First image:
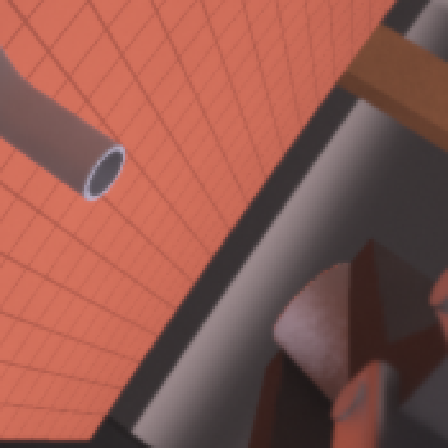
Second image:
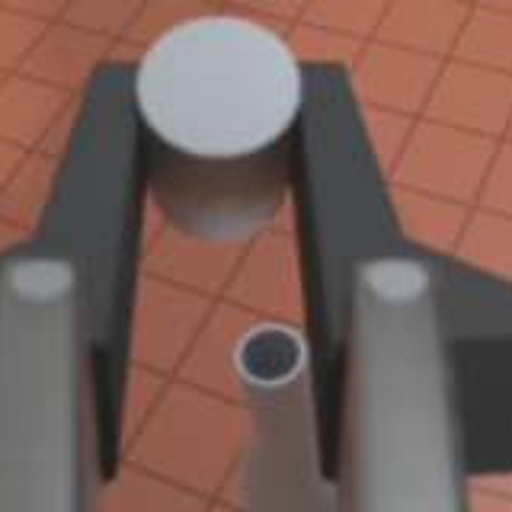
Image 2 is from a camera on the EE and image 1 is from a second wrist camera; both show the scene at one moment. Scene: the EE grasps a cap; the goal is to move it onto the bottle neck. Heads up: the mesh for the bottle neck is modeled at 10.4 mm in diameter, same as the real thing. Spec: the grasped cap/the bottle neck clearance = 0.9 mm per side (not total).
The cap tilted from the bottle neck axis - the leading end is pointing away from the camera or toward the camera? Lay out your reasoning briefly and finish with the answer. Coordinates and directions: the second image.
Leading end at [218, 179]
20 mm back along its center line: [218, 90]
If it were straight, that would be at [190, 55]
The difference has a component of 34.5 px toward the camera
At about 6.87 px/mm, that's 34.5 / 6.87 = 5.0 mm
Its back end leans asin(5.0 / 20) = 14° that way, so its leading end points away from the camera
Answer: Away

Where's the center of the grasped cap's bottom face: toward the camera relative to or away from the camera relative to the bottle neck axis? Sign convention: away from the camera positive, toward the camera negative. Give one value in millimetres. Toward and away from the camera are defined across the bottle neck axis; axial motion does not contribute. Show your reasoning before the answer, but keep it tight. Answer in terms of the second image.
The second image: leading end at [218, 179], bottle neck at [270, 354]
The first image: leading end at [312, 301], bottle neck at [105, 173]
Let g be the gap along the axis, d the offset away from the second image's camera, and s the offset to the right in the second image
s ≈ -1.6 mm
In the second image it looks 20.8 mm out along the axis: 0.52 g + 0.85 d + 0.01 s = 20.8
In the first image it looks 35.7 mm out along the axis: 0.91 g + 0.34 d + 0.21 s = 35.7
Solving: g = 39.5 mm, d = 0.3 mm
Answer: 0.3
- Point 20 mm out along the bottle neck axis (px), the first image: [204, 240]
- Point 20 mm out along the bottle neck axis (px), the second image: [253, 274]
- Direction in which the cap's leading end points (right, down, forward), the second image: [0.00, 0.57, 0.82]
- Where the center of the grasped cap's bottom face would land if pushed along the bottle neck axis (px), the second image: [258, 355]
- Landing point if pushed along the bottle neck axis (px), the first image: [109, 165]

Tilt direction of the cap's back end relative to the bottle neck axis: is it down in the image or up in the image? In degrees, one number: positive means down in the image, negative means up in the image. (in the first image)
12

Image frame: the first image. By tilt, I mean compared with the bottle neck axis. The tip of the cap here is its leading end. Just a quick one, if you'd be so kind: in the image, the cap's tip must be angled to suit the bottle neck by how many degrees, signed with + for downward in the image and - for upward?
+12°

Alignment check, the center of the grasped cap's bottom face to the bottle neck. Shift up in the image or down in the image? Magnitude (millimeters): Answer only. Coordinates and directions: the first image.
Down, 1.5 mm

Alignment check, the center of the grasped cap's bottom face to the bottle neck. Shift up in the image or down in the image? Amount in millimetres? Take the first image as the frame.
Down, 1.5 mm
